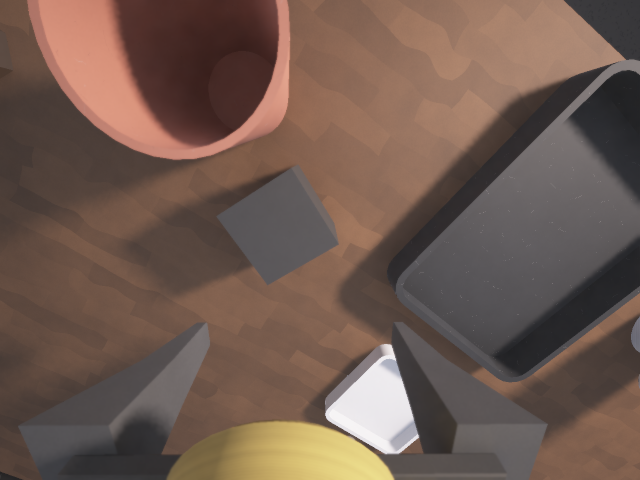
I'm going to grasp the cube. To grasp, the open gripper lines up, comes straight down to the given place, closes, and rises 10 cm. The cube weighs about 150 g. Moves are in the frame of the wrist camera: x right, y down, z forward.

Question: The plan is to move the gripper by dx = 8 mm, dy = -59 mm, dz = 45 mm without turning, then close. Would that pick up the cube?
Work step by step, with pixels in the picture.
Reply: Open fingertips: [246, 225] and [386, 225]
Their height above the table: 35 mm
Way in: a finger hits the cube at [235, 241].
Answer: No.
